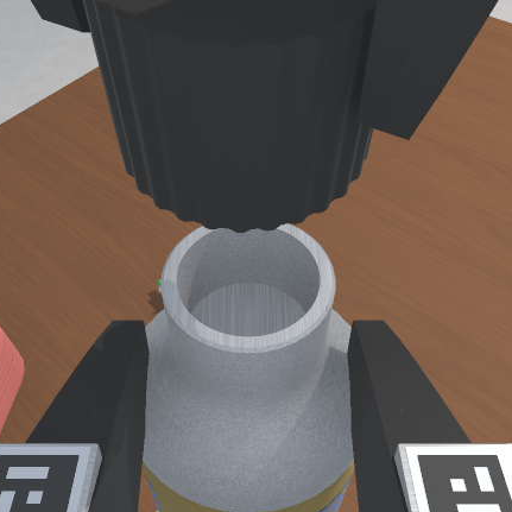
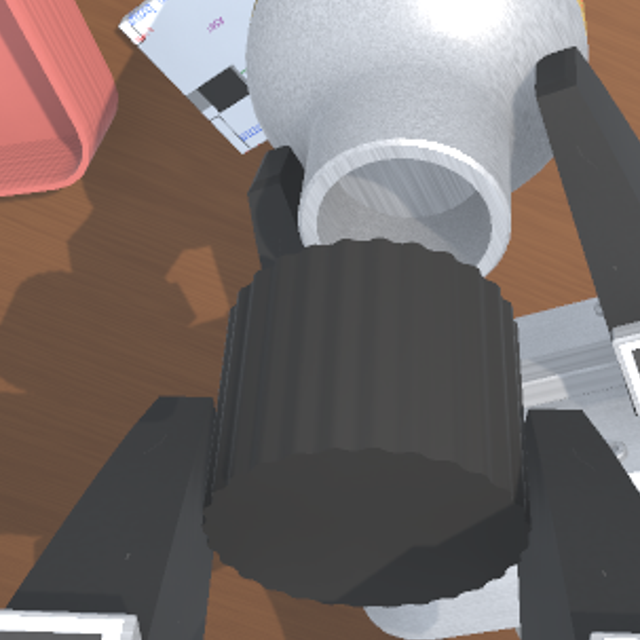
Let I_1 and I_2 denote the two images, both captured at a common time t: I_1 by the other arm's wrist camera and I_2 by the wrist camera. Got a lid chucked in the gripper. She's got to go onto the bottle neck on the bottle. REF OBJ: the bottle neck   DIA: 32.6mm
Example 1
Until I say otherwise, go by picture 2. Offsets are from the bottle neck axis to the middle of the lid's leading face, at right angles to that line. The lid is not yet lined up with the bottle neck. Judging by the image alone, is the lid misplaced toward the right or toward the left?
Toward the left

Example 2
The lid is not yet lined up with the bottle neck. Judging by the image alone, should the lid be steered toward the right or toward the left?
Toward the right

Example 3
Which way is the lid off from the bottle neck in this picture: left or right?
left

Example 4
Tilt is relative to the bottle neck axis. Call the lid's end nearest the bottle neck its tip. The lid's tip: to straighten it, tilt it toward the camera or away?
Away, by 5°.

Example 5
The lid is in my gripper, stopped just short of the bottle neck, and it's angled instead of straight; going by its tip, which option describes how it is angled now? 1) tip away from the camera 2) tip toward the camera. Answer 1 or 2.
2

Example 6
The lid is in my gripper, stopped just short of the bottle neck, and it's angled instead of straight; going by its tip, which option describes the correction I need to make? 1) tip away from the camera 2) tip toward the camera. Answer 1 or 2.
1

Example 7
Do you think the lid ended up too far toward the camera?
Yes

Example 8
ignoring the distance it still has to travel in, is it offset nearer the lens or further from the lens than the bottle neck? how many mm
nearer the lens, 4.9 mm

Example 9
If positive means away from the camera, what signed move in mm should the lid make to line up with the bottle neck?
+4.9 mm

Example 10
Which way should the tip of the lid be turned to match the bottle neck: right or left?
Right

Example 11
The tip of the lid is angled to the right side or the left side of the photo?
It is angled to the left side.

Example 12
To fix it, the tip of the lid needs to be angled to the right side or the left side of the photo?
It needs to be angled to the right side.
